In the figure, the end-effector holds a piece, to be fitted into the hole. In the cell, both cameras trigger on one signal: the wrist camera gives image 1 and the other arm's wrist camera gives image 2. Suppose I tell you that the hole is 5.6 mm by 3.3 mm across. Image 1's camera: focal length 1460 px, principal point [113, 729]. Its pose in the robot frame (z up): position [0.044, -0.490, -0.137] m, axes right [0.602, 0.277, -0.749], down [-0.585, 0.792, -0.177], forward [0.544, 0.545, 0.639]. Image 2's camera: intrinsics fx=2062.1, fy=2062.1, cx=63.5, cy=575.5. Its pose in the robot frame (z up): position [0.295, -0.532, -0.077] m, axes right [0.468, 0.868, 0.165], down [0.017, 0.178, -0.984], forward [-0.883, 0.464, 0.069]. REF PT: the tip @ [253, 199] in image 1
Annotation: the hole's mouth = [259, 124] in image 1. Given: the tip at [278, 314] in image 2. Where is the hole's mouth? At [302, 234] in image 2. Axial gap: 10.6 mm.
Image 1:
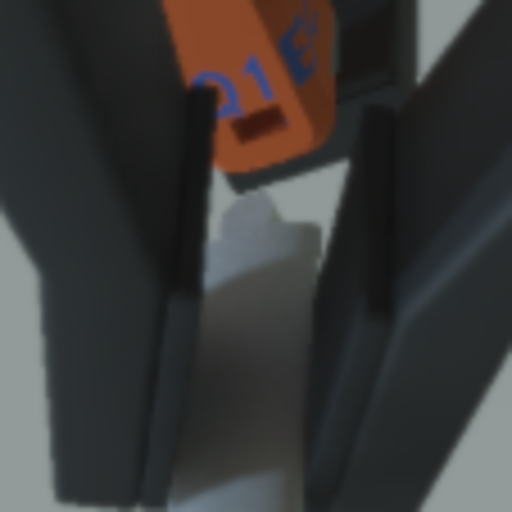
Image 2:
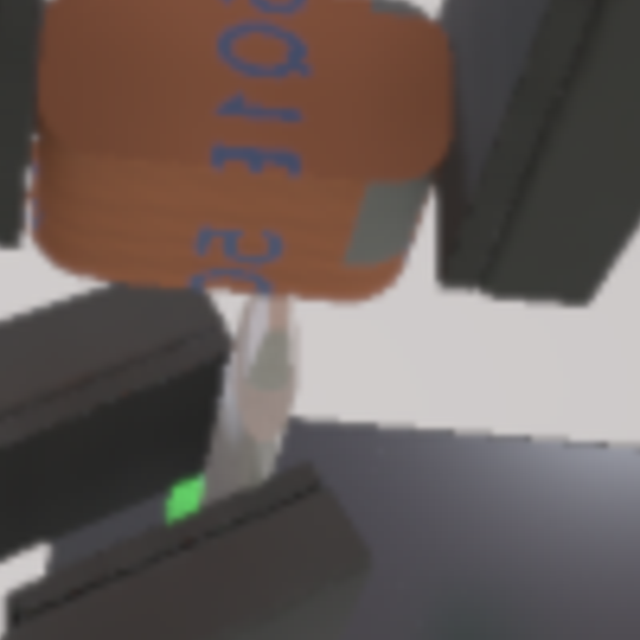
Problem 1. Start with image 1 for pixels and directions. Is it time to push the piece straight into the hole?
Yes. It's lined up and straight, so slide it straight in.
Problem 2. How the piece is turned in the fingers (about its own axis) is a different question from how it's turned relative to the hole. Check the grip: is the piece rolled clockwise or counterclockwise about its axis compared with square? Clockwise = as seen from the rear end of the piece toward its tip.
counterclockwise
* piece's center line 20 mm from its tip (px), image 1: [243, 355]
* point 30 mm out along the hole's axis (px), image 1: [244, 350]
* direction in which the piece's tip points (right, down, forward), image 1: [0.09, -0.90, 0.44]
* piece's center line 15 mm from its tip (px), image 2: [251, 412]
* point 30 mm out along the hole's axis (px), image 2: [246, 438]
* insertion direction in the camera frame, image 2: [0.05, -0.43, -0.90]
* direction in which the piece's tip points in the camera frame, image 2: [0.05, -0.43, -0.90]
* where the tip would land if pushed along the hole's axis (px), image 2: [300, 233]
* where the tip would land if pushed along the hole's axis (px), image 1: [258, 124]
